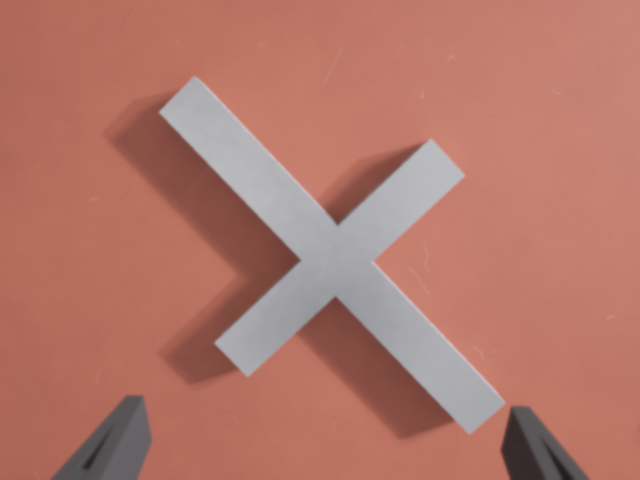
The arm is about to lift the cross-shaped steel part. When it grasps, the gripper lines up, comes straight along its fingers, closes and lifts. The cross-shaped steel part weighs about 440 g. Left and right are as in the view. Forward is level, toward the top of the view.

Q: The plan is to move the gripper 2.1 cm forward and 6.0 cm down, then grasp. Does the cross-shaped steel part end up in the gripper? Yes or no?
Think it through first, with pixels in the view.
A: Open fingertips: (211, 276) and (445, 281)
Their height above the table: 2.4 cm
Way in: clear.
Between the pads: nothing. They close 1.0 cm short of it.
Answer: No
